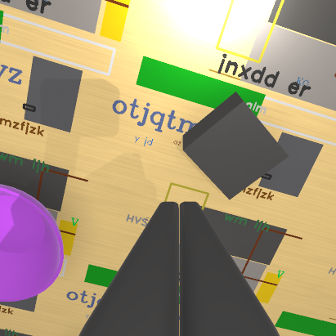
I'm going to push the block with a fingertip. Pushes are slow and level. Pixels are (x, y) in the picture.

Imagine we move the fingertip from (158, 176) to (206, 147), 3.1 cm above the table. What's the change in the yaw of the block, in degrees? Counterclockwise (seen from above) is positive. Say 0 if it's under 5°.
-17
